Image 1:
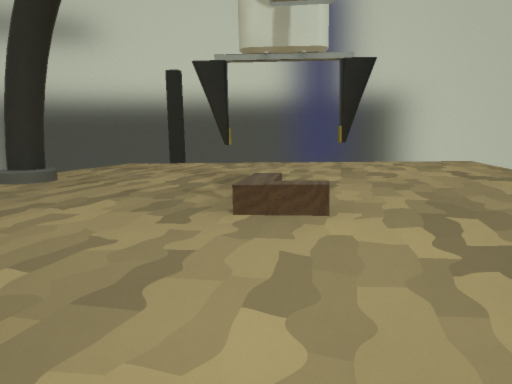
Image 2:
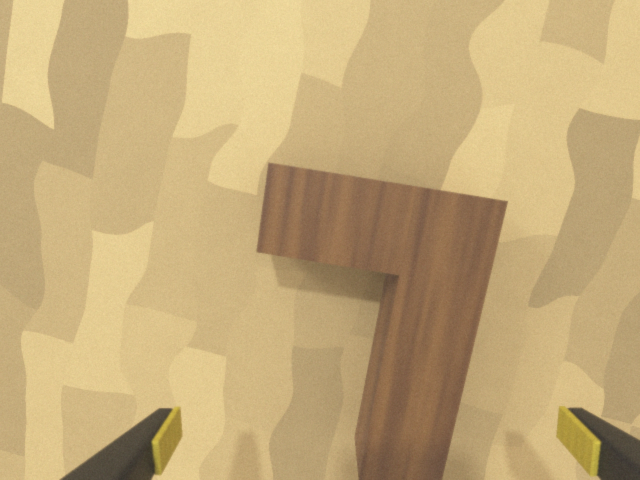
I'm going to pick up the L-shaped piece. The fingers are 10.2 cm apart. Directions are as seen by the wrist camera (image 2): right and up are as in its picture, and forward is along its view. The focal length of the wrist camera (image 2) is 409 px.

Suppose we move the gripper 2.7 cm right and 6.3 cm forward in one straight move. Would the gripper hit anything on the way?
Yes.

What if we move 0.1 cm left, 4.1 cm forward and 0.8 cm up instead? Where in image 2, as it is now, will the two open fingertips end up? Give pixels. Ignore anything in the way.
(216, 351) and (491, 350)
